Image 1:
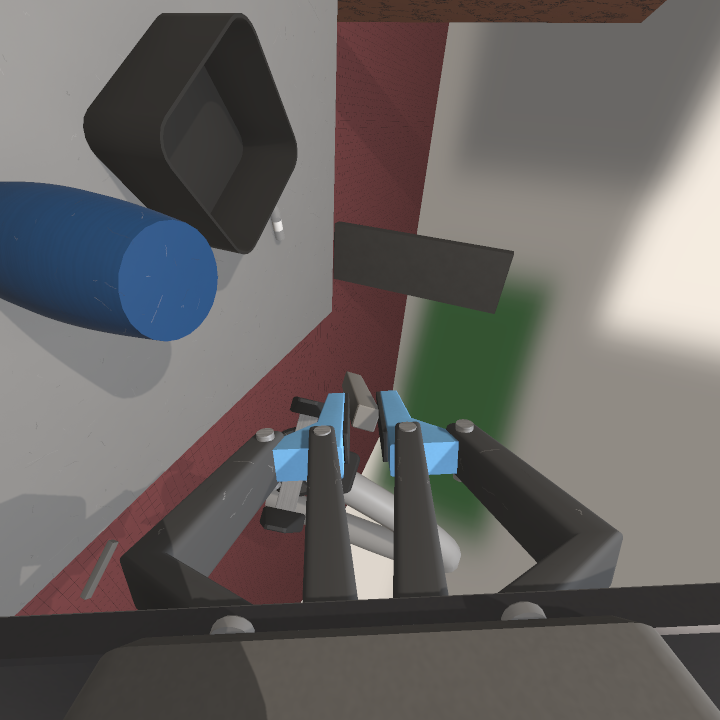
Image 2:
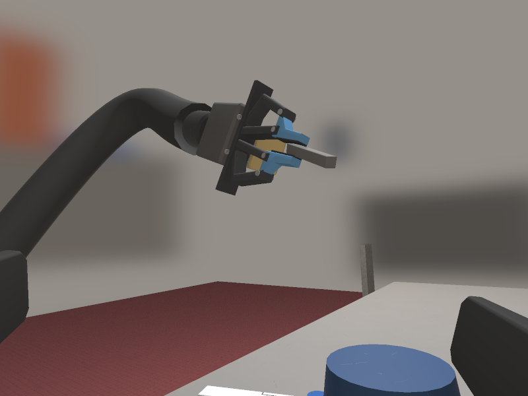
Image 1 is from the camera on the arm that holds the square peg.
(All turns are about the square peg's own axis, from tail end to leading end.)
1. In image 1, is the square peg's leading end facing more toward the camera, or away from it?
Away

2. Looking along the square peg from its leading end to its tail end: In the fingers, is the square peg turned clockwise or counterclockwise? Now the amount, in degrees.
Counterclockwise, 20 degrees

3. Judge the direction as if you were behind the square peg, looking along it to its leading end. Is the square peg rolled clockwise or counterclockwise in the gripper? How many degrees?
Clockwise, 20 degrees

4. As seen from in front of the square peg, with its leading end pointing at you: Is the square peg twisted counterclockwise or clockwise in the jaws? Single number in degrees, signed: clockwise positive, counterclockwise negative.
-20

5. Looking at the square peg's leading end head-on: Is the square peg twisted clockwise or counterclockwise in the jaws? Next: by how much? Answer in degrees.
Counterclockwise, 20 degrees
